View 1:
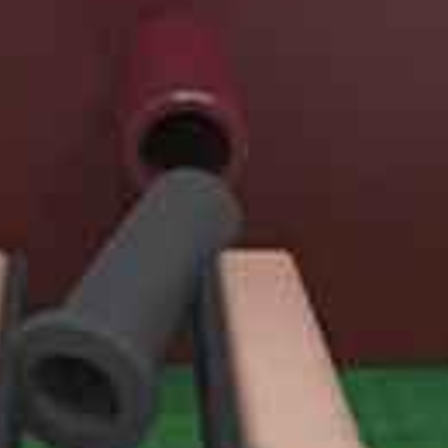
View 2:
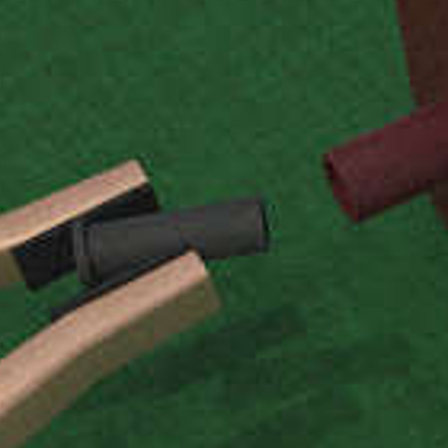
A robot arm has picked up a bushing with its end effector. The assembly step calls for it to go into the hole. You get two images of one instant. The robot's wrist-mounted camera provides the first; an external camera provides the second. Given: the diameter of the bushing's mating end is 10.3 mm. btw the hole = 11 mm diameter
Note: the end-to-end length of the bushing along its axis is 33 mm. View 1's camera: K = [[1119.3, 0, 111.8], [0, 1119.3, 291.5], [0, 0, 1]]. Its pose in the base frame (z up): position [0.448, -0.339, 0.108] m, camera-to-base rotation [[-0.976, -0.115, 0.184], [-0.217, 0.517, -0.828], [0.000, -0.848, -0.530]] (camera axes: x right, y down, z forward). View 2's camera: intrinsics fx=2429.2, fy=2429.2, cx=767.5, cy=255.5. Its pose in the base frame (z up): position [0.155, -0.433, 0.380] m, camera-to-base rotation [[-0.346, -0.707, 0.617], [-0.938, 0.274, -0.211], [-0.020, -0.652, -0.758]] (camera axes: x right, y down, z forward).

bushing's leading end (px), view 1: [192, 213]
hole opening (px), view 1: [185, 153]
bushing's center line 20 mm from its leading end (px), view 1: [127, 312]
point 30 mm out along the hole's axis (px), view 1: [202, 289]
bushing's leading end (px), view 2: [264, 222]
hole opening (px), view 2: [339, 189]
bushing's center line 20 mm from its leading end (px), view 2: [154, 242]
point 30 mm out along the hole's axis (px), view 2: [188, 258]
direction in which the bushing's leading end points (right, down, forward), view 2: [0.98, -0.18, 0.11]
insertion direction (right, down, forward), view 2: [0.84, -0.42, 0.34]
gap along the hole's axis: 1.5 cm
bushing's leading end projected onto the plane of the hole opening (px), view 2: [339, 189]
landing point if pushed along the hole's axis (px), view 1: [184, 153]
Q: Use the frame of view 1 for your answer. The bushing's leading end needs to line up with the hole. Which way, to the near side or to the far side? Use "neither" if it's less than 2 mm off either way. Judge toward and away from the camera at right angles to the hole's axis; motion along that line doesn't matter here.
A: neither
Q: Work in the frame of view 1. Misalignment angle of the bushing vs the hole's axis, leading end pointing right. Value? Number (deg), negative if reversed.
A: 20
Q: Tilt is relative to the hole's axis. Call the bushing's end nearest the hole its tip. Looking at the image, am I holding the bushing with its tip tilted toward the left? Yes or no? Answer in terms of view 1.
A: No
